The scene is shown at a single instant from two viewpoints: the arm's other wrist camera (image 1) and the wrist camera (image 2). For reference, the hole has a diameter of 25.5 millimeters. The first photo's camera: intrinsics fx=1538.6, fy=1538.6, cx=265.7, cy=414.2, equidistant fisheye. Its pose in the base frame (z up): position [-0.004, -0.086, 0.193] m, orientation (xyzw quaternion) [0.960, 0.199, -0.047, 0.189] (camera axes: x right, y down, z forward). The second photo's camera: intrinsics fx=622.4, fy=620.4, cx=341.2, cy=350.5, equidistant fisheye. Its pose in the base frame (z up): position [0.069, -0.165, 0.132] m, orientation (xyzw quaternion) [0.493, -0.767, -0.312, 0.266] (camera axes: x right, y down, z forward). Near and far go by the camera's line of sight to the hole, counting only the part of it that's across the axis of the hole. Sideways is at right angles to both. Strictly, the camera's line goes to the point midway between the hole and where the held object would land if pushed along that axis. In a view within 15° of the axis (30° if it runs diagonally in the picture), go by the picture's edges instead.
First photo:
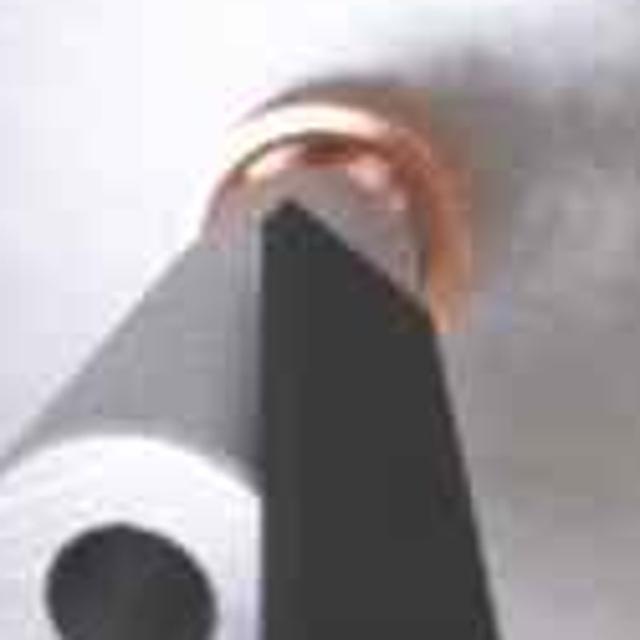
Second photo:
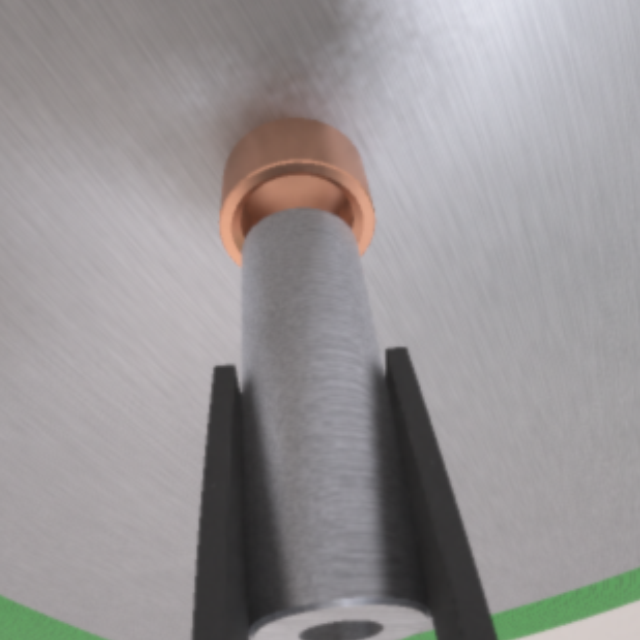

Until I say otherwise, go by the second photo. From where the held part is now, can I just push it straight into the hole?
Yes. It's lined up and straight, so push it straight in.
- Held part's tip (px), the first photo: [308, 274]
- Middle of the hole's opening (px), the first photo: [320, 252]
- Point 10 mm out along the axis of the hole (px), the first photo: [308, 275]
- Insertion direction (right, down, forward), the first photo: [0.17, -0.35, 0.92]
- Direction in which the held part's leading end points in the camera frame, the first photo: [0.17, -0.35, 0.92]
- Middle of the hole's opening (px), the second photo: [297, 228]
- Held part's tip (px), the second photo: [299, 255]
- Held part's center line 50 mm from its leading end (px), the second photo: [321, 458]
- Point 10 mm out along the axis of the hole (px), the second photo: [300, 256]
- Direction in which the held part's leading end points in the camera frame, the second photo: [-0.11, -0.74, 0.66]
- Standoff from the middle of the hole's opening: 9.7 mm
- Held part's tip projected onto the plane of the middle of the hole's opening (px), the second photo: [297, 228]
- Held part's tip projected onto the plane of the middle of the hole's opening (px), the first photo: [320, 252]
